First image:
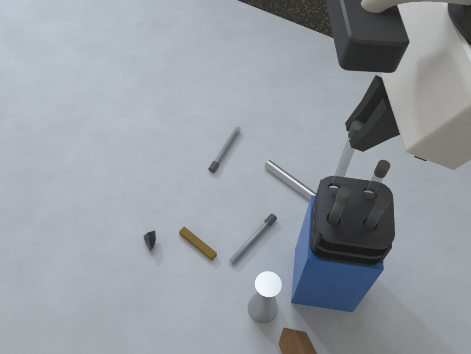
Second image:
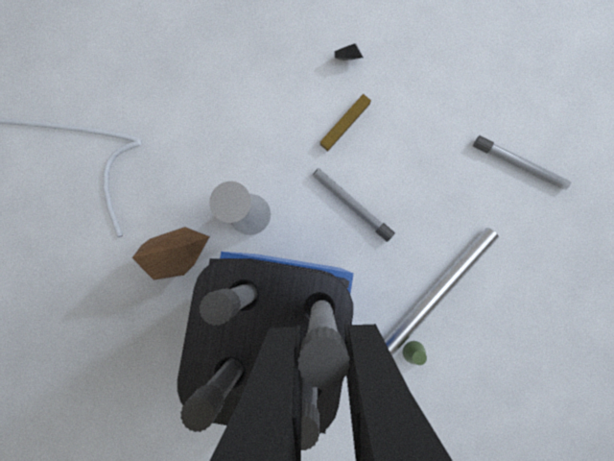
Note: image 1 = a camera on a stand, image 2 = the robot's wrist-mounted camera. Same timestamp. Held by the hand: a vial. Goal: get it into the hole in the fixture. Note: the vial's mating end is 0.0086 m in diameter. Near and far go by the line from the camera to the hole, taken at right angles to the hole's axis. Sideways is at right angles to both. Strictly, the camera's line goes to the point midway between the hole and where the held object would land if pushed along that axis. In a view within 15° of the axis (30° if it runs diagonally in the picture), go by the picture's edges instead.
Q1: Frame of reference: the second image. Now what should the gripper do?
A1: It's lined up and straight, so slide it straight in.
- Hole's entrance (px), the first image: (334, 188)
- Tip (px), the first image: (336, 183)
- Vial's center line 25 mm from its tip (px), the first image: (342, 168)
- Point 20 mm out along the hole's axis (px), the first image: (339, 176)
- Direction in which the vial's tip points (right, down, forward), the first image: [-0.03, 0.56, 0.83]
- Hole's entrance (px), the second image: (319, 307)
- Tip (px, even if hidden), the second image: (321, 310)
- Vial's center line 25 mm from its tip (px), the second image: (322, 319)
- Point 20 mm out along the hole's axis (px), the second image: (319, 314)
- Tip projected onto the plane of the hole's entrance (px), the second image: (321, 308)
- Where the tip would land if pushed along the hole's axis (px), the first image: (334, 187)
